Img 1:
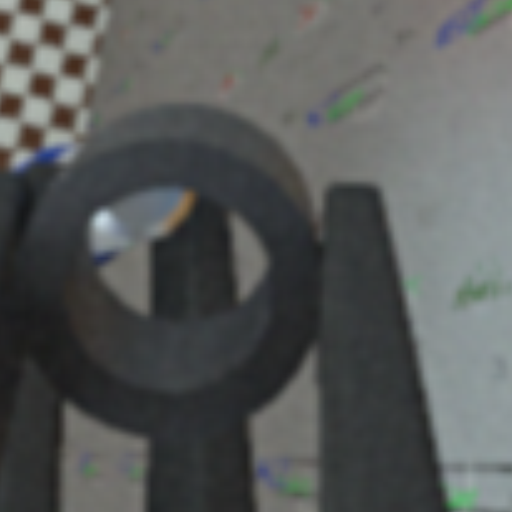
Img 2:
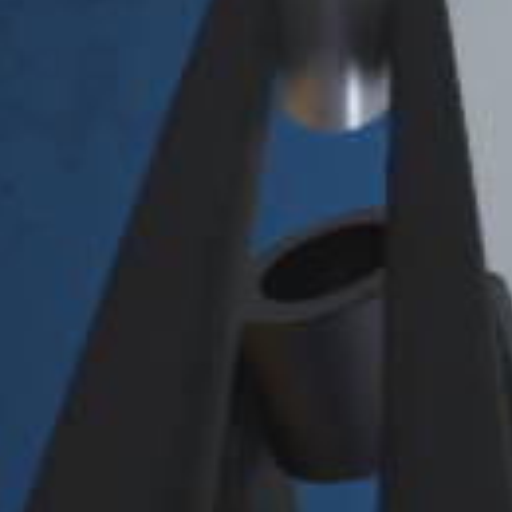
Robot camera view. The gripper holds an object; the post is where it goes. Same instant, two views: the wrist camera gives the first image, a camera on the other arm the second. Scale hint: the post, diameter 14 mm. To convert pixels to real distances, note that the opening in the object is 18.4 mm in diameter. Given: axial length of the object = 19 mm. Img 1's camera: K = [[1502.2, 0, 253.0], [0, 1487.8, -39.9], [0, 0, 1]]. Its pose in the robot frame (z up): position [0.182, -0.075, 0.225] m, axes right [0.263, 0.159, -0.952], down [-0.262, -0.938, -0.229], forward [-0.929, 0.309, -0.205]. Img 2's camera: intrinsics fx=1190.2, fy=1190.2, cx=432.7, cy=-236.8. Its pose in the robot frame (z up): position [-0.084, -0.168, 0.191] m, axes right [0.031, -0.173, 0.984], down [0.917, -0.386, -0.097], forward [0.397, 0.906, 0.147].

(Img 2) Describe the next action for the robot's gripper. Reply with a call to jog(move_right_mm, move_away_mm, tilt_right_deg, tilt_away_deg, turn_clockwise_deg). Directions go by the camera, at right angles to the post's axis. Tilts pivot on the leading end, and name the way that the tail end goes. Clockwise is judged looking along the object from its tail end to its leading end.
jog(0.6, 7.8, -17, 22, 0)
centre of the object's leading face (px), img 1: (181, 234)
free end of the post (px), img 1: (139, 178)
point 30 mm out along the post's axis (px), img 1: (217, 142)
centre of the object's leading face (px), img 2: (330, 260)
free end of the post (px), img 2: (334, 102)
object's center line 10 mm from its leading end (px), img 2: (354, 335)
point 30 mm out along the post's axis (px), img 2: (335, 283)
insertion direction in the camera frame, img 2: [0.03, -0.92, -0.39]
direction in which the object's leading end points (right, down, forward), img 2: [-0.29, -0.96, -0.04]
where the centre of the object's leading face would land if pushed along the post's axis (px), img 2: (329, 145)
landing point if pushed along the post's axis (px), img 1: (137, 247)
